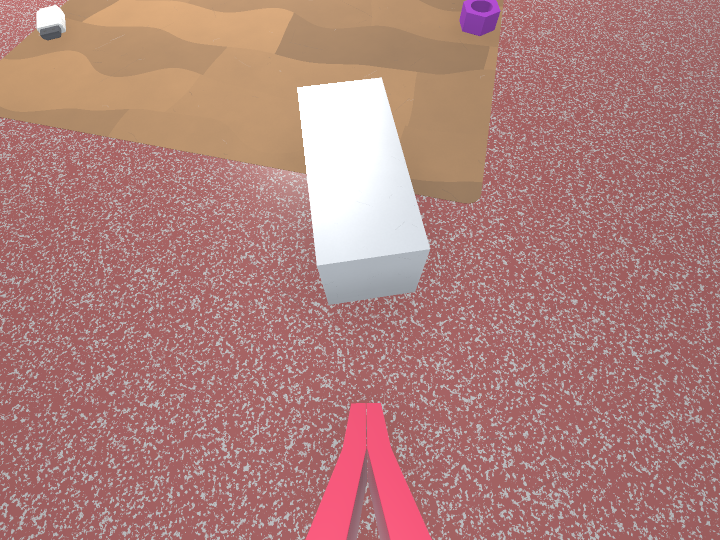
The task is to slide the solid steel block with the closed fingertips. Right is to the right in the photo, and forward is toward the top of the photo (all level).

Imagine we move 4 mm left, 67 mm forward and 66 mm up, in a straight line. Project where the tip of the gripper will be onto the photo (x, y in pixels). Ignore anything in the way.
[351, 182]

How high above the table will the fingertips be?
73 mm

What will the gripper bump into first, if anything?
Nothing
